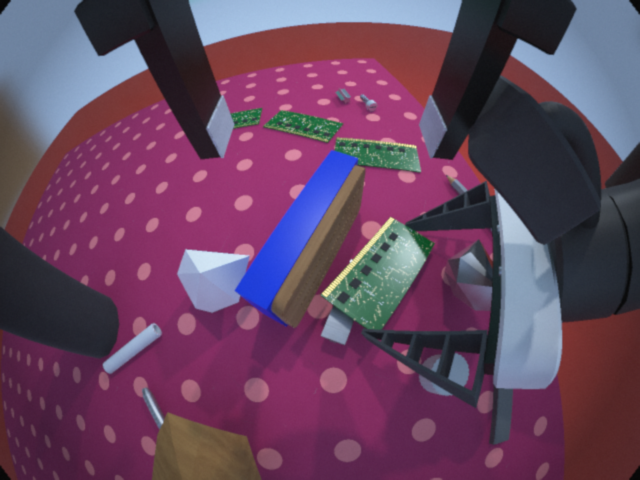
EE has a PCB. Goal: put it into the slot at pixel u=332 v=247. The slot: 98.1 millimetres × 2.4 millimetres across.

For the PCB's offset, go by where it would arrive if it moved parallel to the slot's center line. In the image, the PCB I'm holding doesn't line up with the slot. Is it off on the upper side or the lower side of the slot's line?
upper
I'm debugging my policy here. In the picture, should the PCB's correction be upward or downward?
Downward
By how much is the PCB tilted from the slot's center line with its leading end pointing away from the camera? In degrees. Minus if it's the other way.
8
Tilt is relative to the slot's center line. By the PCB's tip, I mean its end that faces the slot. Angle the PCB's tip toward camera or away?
toward
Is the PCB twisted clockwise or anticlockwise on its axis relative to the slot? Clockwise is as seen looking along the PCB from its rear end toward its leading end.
Clockwise
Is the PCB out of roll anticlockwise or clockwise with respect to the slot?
Clockwise
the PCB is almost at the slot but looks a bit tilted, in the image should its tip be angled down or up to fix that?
its tip should be angled down.
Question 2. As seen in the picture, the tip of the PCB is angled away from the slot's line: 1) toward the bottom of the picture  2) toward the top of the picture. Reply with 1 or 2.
2
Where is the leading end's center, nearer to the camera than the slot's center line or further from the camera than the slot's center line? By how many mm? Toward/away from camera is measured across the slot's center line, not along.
Unclear from this view: probably between 0.0 mm and 15.0 mm further. A closer look or another angle would help.
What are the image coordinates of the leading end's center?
(360, 251)
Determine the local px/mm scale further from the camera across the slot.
0.3
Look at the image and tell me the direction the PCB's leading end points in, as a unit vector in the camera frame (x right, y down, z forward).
[-0.77, -0.50, 0.39]
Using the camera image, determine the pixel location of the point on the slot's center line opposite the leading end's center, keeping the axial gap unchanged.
(356, 258)
